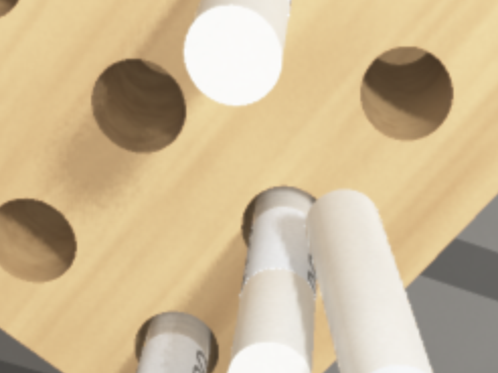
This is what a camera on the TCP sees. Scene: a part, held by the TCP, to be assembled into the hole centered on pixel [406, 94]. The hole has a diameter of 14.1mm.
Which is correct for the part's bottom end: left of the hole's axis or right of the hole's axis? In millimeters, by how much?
Left, 10.3 mm

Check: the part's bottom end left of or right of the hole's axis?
Left

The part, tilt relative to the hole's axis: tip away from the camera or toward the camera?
Toward

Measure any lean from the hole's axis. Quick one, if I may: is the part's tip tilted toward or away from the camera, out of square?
Toward

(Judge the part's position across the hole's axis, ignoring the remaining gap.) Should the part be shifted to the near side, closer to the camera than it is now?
Yes

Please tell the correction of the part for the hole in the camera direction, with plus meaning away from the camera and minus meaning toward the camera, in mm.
-11.2 mm

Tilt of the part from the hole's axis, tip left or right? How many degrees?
Left, 8°

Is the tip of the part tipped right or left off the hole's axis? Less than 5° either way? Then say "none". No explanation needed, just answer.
Left

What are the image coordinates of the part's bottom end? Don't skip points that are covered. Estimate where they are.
(341, 221)

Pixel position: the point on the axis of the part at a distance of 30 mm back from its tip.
(373, 330)

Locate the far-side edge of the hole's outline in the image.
(408, 140)

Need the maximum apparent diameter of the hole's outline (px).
95 px

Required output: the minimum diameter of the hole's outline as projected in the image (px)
92 px

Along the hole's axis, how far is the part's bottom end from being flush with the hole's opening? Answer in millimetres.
21.6 mm

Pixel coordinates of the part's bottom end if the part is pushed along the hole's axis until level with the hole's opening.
(342, 169)

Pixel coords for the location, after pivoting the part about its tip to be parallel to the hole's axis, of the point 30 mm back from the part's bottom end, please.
(340, 311)
